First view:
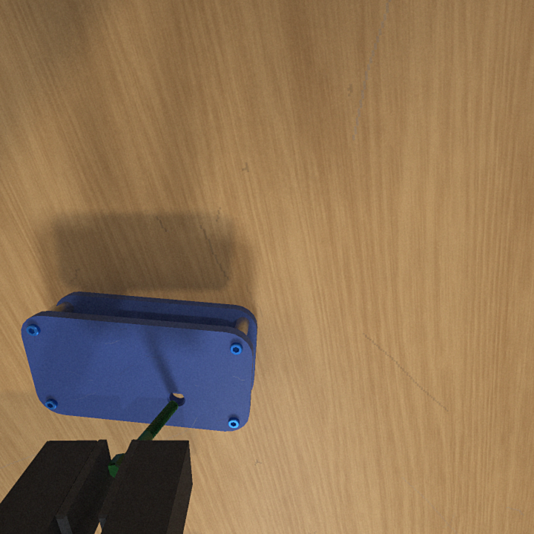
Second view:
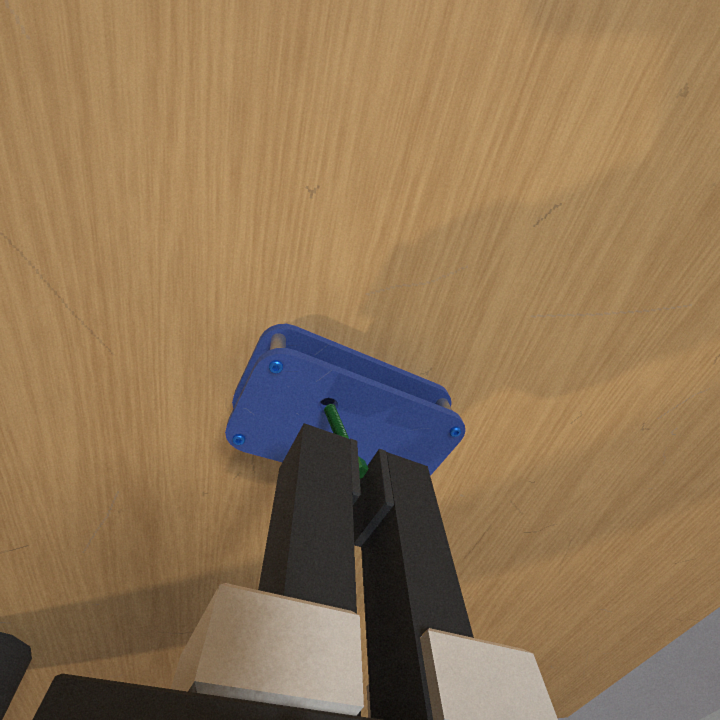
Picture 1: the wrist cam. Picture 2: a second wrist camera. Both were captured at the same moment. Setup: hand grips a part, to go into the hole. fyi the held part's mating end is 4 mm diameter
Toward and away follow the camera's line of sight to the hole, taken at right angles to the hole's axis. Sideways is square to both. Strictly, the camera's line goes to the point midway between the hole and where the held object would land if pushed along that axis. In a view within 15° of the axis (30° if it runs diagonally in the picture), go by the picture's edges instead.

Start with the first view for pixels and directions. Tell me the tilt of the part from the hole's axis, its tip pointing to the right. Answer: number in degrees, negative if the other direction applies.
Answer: +14

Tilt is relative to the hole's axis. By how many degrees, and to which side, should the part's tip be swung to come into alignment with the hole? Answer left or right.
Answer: 14 degrees, left

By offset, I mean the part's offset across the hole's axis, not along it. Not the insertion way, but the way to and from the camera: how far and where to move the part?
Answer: 0.6 mm closer to the camera

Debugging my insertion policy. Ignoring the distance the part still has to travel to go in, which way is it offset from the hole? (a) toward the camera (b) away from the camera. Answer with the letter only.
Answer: b
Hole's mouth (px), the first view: x=176, y=399
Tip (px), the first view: x=174, y=404
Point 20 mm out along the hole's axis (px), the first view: x=152, y=450
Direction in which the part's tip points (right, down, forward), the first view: [0.33, -0.30, 0.90]
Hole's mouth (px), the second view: x=328, y=405
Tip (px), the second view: x=329, y=408
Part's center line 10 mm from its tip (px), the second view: x=339, y=431
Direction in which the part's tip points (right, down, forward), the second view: [-0.34, -0.62, 0.71]
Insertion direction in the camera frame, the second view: [-0.12, -0.54, 0.83]
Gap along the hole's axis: 1.9 mm
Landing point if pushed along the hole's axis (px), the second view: x=329, y=404
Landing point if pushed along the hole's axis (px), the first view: x=175, y=400
